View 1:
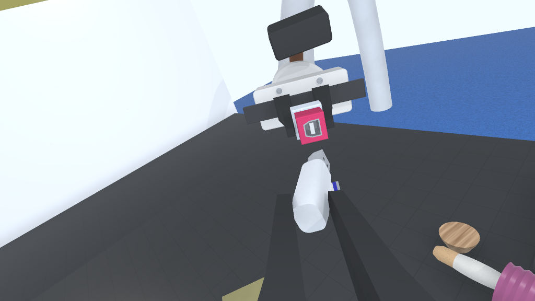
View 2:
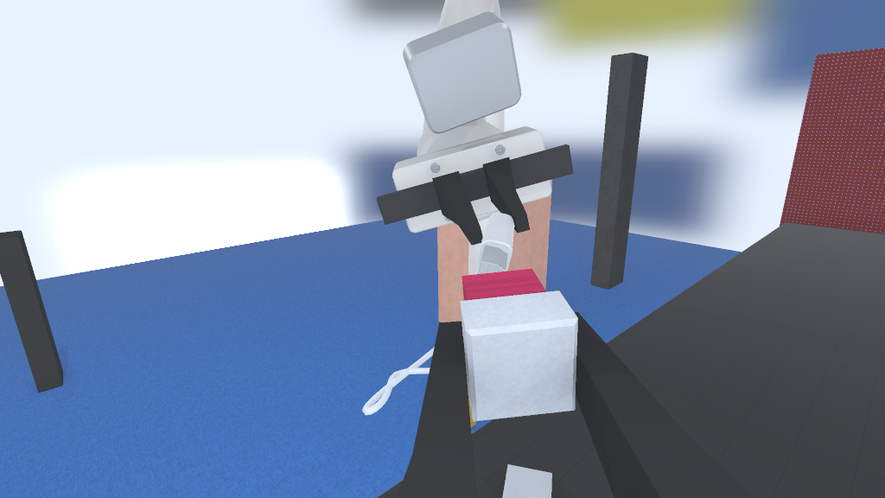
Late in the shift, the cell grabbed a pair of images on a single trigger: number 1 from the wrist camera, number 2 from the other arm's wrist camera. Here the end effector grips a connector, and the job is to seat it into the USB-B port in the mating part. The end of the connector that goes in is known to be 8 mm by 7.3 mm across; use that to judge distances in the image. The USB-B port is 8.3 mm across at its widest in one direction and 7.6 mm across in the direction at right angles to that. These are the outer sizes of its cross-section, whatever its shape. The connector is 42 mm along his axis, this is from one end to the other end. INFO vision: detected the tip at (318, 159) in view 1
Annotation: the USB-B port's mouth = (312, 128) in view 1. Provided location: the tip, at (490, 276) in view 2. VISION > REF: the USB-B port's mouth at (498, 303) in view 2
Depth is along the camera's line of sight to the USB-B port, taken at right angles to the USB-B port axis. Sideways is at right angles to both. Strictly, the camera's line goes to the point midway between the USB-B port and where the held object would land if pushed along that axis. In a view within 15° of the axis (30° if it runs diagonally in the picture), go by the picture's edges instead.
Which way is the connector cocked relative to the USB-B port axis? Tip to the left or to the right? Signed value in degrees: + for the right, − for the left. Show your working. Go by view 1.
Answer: Tip at (318, 159)
30 mm back along its center line: (312, 196)
If it were straight, that would be at (333, 194)
The difference has a component of 20.3 px to the left
At about 2.93 px/mm, that's 20.3 / 2.93 = 6.9 mm
Its back end leans asin(6.9 / 30) = 13° that way, so its tip points to the right
Answer: 13
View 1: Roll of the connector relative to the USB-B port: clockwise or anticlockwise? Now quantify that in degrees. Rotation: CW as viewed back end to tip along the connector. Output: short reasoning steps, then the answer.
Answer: Across its tip, its midline runs from (311, 162) to (326, 156)
Matched to the USB-B port, that would run from (310, 160) to (326, 158)
So it's rolled about 15° anticlockwise
Answer: 15 degrees anticlockwise
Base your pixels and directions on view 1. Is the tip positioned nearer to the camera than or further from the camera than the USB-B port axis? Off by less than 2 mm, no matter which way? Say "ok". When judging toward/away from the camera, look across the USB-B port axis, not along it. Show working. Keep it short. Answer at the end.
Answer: View 1: tip at (318, 159), USB-B port at (312, 128)
View 2: tip at (490, 276), USB-B port at (498, 303)
Let g be the gap along the axis, d the offset away from view 1's camera, and s the offset to the right in view 1
s ≈ -3.5 mm
In view 1 it looks 13.5 mm out along the axis: 0.32 g + 0.95 d + 0.04 s = 13.5
In view 2 it looks 7.8 mm out along the axis: 0.51 g - 0.76 d + 0.39 s = 7.8
Solving: g = 26.2 mm, d = 5.5 mm
Answer: further
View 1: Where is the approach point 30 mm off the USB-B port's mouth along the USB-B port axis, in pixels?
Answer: (322, 149)
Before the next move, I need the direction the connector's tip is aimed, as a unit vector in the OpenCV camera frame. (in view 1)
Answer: [0.25, -0.40, 0.88]
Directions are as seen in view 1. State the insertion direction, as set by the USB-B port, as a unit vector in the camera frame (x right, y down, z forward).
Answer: [0.02, -0.37, 0.93]
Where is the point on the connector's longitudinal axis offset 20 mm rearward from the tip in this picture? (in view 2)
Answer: (495, 248)
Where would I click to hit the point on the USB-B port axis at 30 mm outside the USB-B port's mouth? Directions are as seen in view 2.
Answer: (479, 252)
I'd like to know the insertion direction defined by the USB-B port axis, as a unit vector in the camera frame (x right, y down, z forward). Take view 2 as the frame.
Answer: [0.05, 0.36, -0.93]
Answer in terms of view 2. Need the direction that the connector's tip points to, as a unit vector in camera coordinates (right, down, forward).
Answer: [-0.19, 0.39, -0.90]
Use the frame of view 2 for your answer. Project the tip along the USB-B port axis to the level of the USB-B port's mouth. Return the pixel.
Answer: (509, 326)
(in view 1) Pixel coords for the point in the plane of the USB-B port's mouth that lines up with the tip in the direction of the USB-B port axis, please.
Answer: (310, 140)
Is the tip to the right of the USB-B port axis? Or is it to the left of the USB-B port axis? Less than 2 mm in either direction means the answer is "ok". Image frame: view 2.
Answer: ok
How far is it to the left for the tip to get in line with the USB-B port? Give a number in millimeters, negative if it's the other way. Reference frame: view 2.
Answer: 0.6
